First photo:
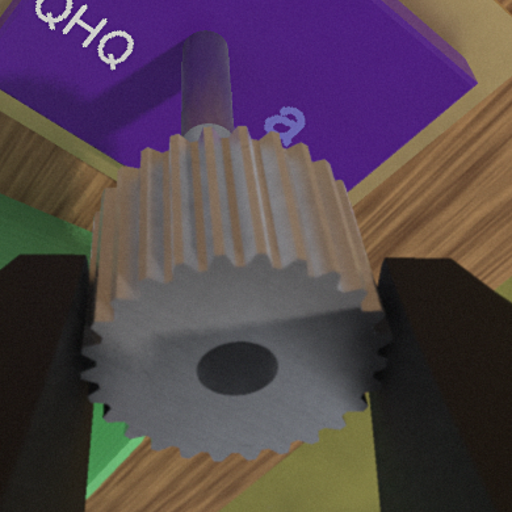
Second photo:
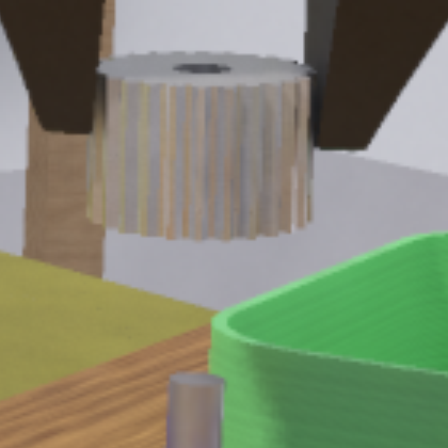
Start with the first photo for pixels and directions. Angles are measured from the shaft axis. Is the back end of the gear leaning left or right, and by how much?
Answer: Right, 2°
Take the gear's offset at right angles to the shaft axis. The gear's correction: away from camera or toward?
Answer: Away from the camera.
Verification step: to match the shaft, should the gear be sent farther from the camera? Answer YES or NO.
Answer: YES
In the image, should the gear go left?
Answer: Yes
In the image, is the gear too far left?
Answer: No
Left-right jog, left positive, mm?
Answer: 1.6 mm
